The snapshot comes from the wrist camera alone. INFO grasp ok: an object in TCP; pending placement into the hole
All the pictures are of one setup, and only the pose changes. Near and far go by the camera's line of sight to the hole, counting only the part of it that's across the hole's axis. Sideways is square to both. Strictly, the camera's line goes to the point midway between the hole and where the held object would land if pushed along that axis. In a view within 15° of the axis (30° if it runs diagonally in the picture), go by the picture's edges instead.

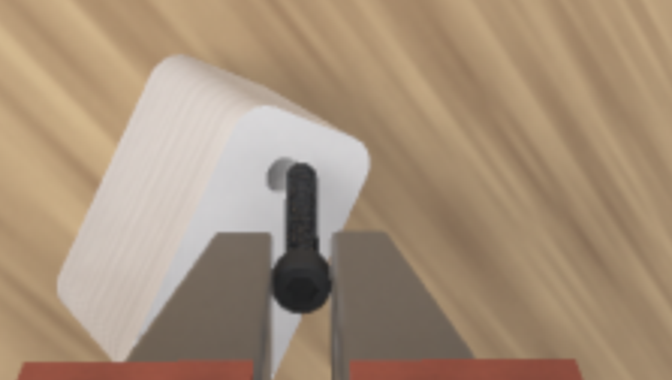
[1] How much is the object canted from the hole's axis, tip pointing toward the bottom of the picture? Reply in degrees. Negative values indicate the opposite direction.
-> -20
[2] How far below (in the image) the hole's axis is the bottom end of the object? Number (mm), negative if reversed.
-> -1
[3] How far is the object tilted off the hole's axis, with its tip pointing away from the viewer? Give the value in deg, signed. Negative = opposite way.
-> 24
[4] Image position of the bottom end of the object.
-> [301, 175]
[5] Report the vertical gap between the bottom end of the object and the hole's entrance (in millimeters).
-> 2 mm

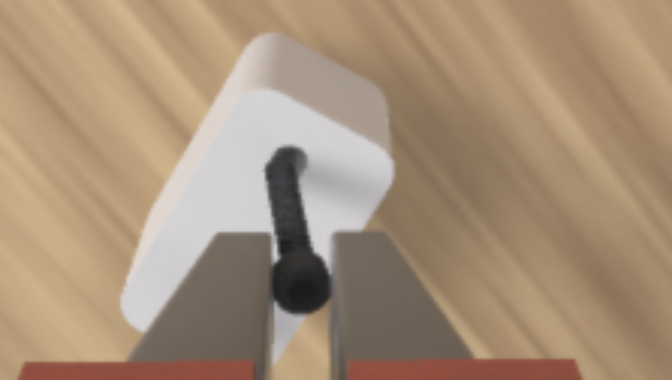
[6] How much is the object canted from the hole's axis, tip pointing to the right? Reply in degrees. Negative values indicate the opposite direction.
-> -8
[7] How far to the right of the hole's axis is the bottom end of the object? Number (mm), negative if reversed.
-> -1
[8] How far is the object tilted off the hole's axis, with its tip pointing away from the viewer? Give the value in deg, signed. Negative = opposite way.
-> -2
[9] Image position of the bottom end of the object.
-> [279, 169]
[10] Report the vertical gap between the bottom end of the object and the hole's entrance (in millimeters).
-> 2 mm
